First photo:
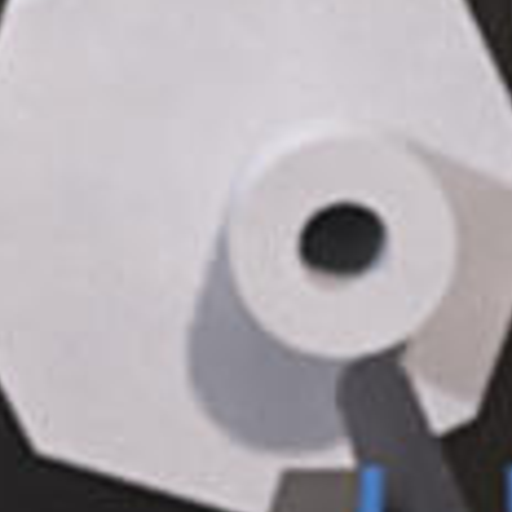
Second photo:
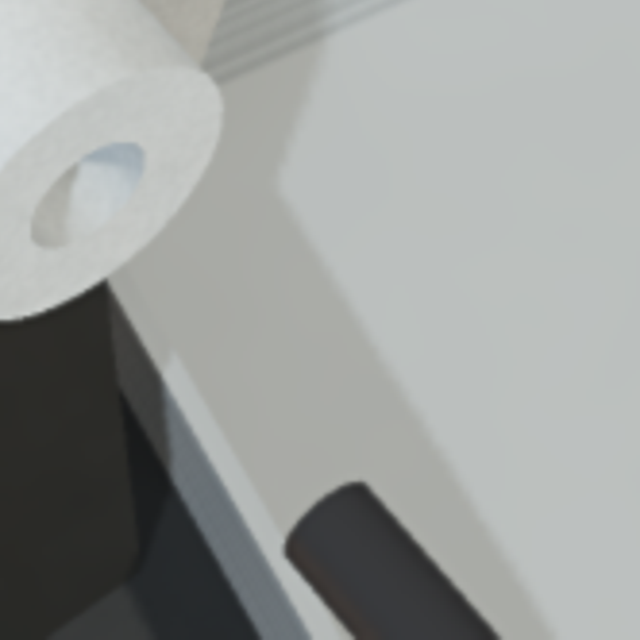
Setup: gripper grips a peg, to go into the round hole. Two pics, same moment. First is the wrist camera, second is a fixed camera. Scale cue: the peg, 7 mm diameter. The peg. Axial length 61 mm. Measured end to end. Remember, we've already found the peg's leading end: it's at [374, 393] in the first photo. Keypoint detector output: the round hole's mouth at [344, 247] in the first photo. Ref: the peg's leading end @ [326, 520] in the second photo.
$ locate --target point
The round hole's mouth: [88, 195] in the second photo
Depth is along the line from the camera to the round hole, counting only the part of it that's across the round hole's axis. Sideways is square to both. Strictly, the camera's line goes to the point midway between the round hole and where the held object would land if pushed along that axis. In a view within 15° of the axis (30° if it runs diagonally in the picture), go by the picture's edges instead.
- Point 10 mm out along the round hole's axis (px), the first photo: [354, 272]
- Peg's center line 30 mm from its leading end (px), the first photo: [417, 509]
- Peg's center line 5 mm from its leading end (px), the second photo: [375, 578]
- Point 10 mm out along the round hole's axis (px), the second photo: [178, 299]
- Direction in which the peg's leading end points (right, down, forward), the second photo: [-0.59, -0.60, 0.54]
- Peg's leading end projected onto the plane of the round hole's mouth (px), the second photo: [94, 251]
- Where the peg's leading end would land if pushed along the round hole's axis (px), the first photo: [347, 317]

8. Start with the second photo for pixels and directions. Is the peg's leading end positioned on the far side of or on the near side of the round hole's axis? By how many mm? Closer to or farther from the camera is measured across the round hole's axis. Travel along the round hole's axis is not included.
Far side, 6.8 mm

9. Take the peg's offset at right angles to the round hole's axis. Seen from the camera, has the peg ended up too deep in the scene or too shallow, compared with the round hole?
Too deep
